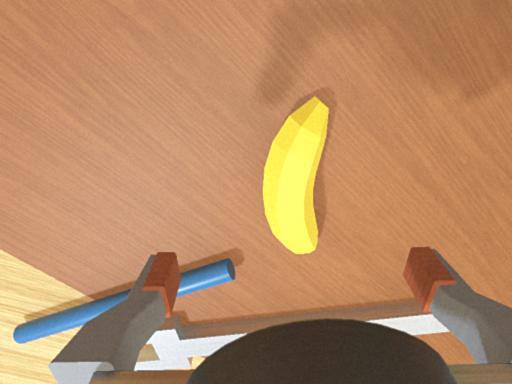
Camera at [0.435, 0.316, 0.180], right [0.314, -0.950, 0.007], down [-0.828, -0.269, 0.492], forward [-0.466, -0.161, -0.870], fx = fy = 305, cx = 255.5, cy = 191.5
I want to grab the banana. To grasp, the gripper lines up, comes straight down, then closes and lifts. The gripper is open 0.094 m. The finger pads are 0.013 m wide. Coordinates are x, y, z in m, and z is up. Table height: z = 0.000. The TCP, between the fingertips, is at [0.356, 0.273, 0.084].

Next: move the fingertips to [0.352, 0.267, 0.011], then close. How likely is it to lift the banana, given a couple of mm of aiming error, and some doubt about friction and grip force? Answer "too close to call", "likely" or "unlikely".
likely

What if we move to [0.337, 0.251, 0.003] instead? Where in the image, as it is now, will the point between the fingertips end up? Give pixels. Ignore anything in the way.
[298, 208]

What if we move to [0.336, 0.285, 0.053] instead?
[251, 245]
